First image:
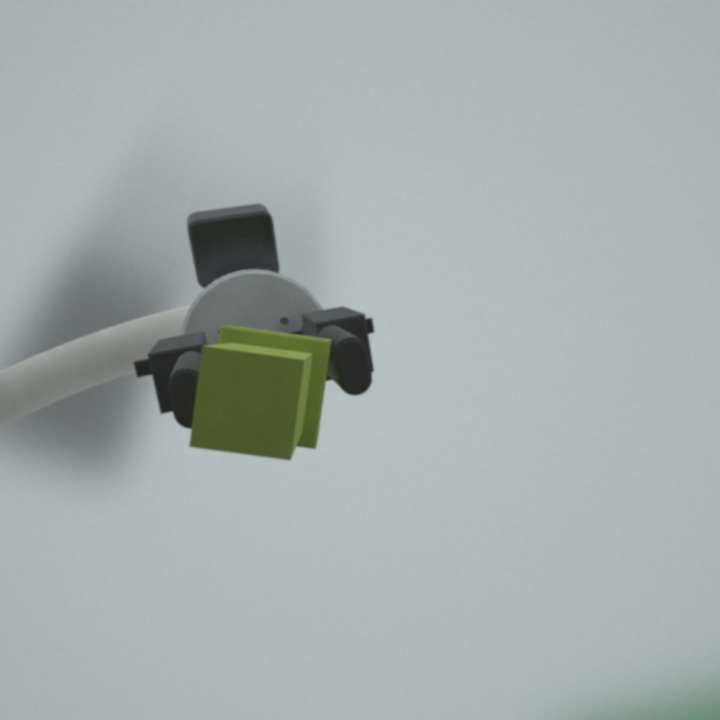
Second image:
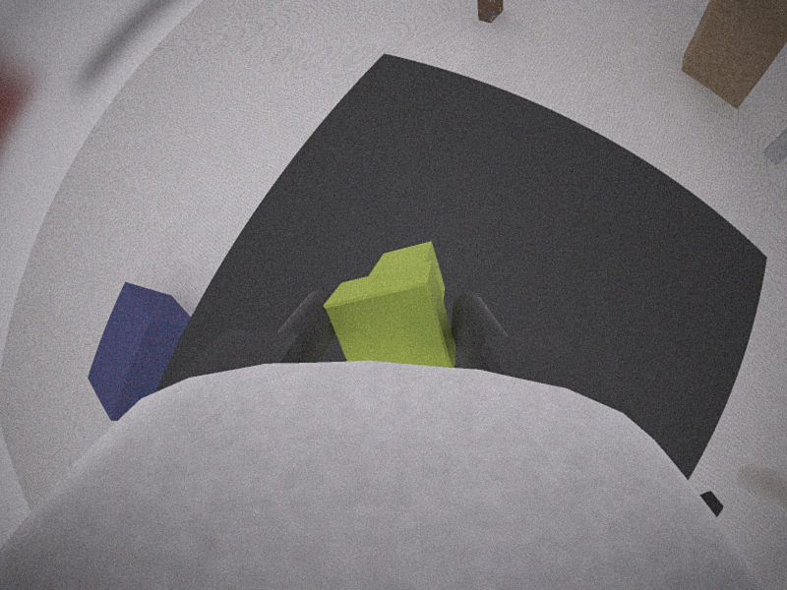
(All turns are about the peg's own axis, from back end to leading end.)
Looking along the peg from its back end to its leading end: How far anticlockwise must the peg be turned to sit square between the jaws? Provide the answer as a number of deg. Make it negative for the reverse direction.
-18
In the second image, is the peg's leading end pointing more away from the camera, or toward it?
Away
